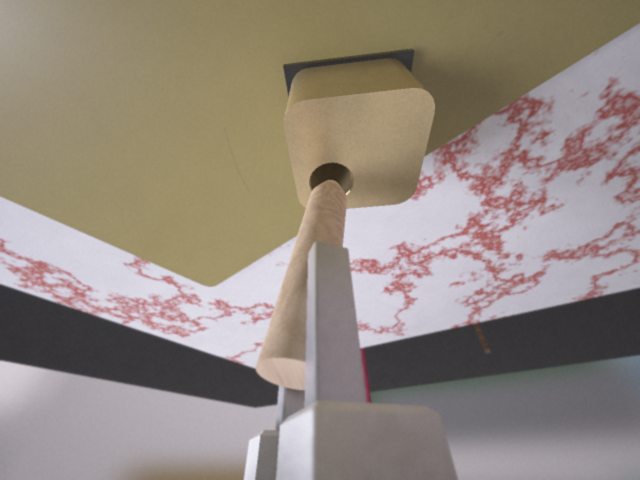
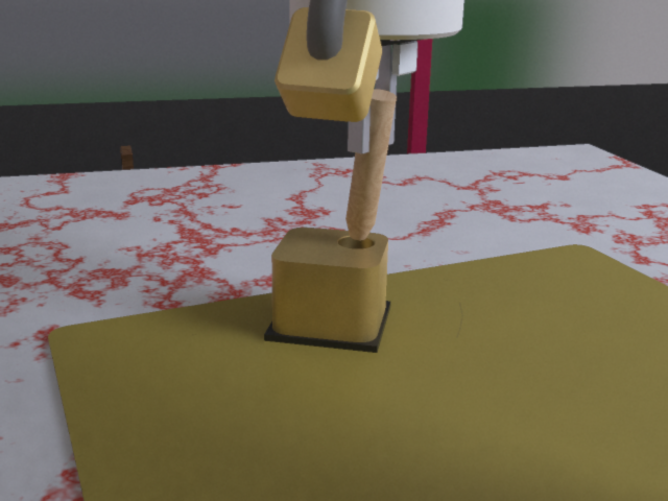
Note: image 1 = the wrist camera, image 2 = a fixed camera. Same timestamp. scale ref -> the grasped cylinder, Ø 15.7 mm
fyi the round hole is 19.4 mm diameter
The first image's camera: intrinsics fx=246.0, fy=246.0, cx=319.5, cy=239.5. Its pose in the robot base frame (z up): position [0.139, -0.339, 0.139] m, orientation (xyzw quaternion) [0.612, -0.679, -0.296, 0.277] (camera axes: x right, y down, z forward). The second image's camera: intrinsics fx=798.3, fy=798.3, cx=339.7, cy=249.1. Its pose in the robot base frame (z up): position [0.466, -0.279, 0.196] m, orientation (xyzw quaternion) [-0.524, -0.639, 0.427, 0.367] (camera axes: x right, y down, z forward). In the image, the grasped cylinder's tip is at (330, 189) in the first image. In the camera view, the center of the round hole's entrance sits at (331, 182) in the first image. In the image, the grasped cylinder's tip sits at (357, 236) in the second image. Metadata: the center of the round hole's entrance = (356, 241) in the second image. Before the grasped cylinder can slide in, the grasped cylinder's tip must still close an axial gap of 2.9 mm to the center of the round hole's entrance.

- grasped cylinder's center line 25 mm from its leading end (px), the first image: (323, 222)
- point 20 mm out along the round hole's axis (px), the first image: (333, 212)
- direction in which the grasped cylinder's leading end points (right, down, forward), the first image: [0.13, -0.65, 0.75]
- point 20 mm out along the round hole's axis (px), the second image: (357, 206)
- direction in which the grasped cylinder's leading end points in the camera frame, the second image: [-0.13, 0.85, 0.51]
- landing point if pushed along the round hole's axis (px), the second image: (357, 241)
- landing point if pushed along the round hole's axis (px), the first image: (330, 185)

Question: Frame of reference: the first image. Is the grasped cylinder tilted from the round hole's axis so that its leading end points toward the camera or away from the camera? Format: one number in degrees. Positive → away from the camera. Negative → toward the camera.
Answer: 8

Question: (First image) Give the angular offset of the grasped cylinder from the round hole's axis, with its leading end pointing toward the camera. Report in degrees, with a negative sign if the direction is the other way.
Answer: -8

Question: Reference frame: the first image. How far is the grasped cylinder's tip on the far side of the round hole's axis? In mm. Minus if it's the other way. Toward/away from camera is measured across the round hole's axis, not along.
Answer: 1

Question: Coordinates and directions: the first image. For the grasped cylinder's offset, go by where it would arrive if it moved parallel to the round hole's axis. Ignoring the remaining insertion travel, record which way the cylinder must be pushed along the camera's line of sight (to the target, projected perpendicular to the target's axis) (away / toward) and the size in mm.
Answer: Toward, 1 mm

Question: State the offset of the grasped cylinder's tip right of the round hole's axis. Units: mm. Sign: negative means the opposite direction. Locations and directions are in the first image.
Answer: -1

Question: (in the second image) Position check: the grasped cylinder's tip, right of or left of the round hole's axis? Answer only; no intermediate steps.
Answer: right
